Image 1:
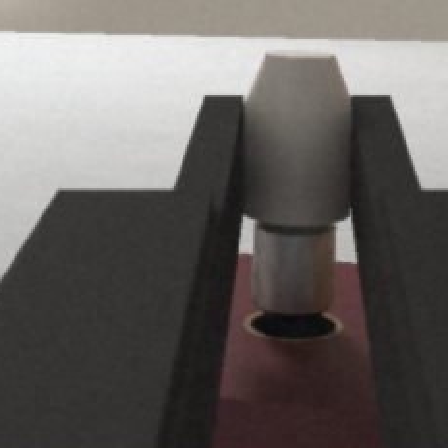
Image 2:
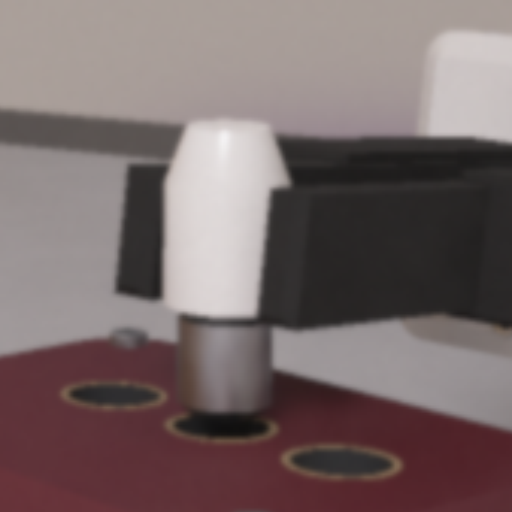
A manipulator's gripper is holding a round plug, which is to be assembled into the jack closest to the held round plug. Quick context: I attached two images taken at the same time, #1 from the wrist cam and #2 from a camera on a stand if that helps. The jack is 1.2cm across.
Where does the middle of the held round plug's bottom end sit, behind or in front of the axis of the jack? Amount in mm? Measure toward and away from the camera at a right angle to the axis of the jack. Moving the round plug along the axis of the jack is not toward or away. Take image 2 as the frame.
0.0 mm
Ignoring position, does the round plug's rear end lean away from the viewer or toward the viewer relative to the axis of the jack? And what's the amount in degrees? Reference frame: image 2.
0°
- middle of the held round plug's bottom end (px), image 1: (292, 312)
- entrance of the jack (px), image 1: (293, 324)
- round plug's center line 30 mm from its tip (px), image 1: (299, 97)
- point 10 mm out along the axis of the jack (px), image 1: (295, 252)
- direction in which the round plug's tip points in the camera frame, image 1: [-0.03, 1.00, 0.02]
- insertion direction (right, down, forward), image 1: [-0.03, 1.00, 0.02]
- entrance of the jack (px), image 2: (221, 426)
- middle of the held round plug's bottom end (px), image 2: (223, 414)
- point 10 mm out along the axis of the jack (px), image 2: (223, 348)
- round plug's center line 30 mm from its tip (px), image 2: (227, 174)
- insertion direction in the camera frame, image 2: [0.01, 0.99, 0.14]
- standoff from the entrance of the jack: 1.6 mm
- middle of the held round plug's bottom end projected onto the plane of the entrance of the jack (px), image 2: (223, 427)
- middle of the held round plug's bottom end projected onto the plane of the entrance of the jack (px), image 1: (291, 324)
